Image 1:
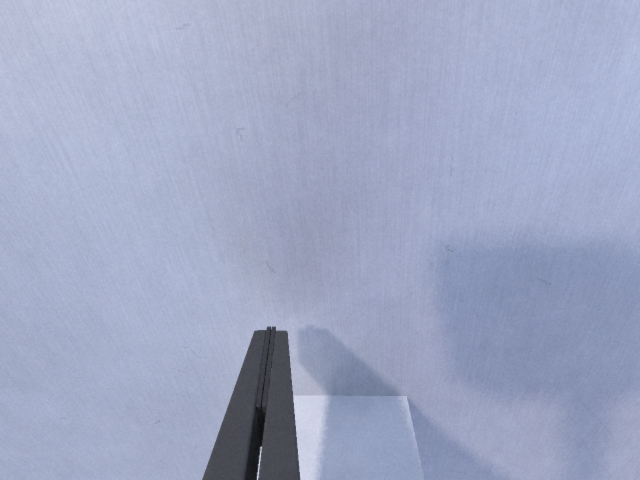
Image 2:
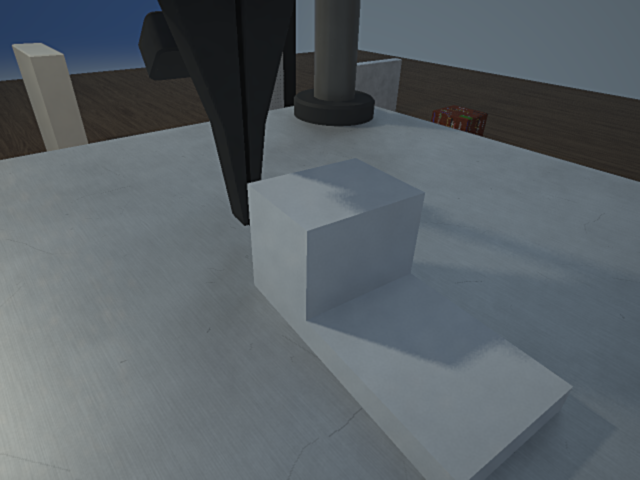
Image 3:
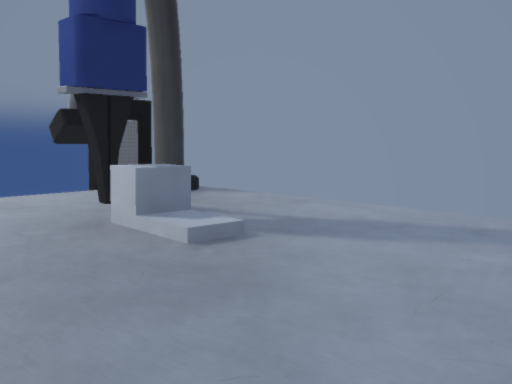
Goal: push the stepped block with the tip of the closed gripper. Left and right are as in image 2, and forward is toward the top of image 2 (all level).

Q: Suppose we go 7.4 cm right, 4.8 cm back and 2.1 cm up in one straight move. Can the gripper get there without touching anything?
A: No.
